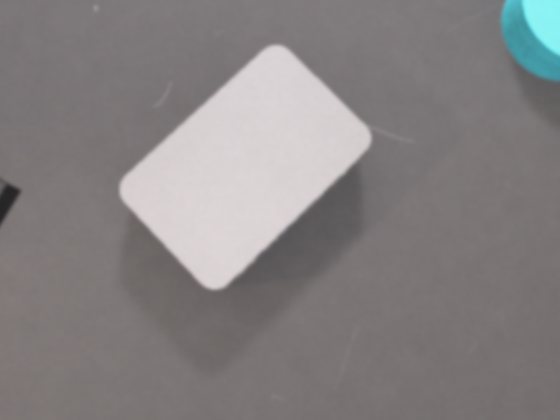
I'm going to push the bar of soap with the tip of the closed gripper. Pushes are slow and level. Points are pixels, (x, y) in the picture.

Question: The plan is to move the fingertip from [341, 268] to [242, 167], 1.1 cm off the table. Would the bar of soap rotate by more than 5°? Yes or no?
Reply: No
